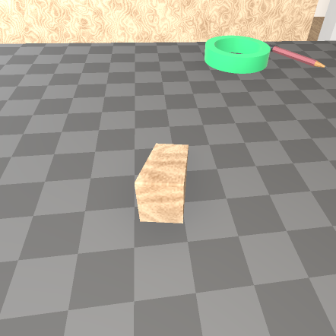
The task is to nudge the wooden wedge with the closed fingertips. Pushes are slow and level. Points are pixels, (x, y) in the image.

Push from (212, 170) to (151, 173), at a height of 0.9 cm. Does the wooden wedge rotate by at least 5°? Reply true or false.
true
